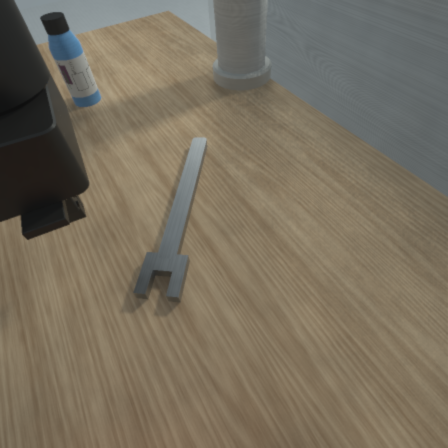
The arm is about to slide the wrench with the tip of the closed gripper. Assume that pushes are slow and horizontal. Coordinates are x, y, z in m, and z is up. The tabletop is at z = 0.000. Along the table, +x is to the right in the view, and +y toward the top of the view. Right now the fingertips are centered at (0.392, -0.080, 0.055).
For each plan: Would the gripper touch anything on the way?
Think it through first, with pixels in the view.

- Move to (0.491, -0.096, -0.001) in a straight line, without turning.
Path of the gripper's tip: (74, 213) to (204, 263)
Height above the table: 0.055 m to -0.001 m
After 0.093 m, a finger hits the wrench at (172, 257).
Answer: Yes
